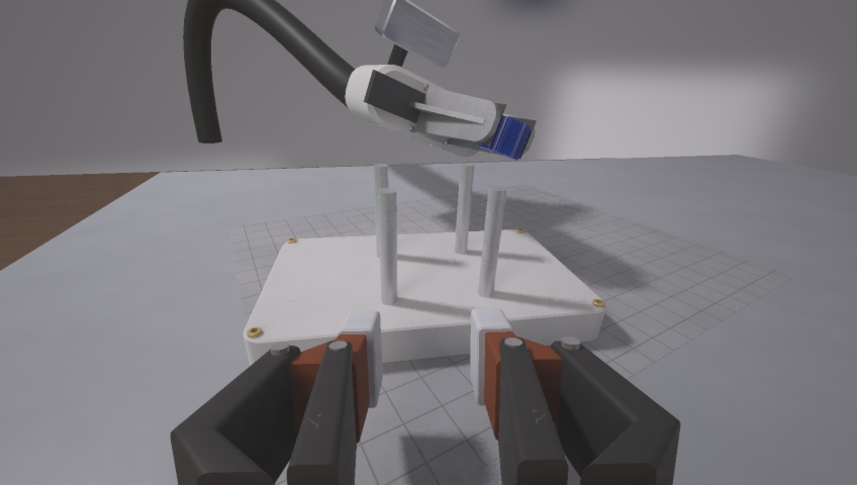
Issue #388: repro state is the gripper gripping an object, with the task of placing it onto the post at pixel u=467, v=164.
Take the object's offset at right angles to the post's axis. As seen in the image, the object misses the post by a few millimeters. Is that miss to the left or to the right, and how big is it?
To the right, 17 mm
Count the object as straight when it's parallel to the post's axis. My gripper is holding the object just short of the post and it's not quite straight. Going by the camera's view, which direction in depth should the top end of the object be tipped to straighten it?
Toward the camera
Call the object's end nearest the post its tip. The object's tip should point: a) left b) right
b
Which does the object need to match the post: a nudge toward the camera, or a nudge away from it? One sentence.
It needs a nudge toward the camera.
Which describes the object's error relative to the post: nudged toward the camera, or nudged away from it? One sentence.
It's nudged away from the camera.
